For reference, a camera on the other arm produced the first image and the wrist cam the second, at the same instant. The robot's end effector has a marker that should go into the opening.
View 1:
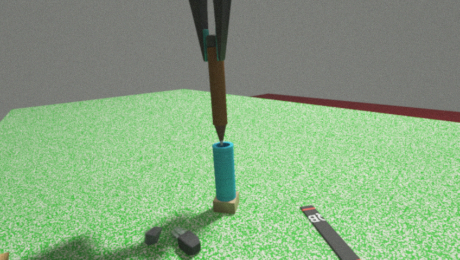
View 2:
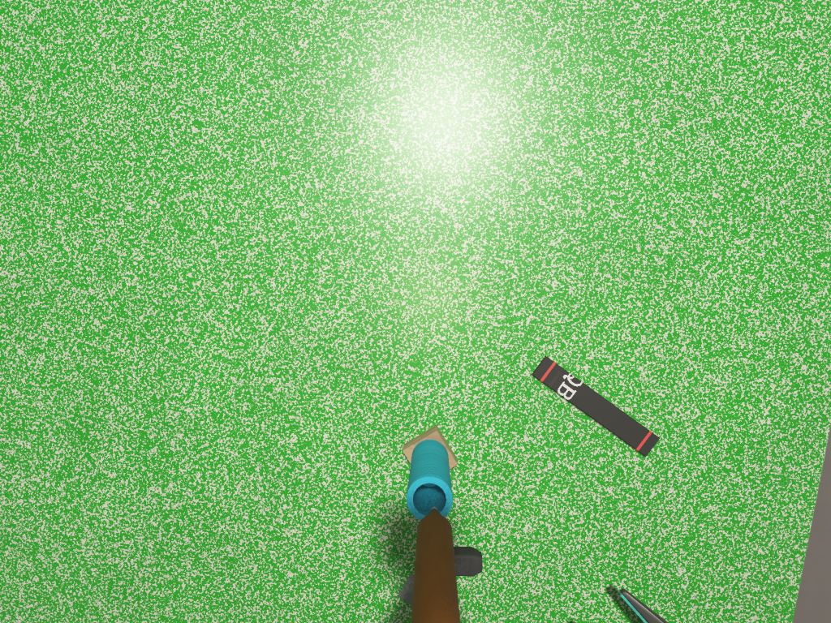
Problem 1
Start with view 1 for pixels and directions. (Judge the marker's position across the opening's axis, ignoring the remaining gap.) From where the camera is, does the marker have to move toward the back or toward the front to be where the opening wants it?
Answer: back
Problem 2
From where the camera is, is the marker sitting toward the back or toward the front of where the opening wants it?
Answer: front
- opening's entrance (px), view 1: (222, 144)
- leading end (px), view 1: (221, 145)
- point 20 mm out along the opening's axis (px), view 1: (221, 128)
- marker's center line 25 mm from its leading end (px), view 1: (220, 124)
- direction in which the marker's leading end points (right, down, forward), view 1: [0.05, 0.96, 0.27]
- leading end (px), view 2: (434, 508)
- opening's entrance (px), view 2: (429, 499)
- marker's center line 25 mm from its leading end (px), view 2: (434, 531)
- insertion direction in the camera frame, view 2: [0.03, -0.03, 1.00]
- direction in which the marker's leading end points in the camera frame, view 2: [0.03, -0.03, 1.00]
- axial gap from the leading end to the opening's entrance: 1.1 mm
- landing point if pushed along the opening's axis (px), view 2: (434, 507)
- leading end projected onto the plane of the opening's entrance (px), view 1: (221, 146)
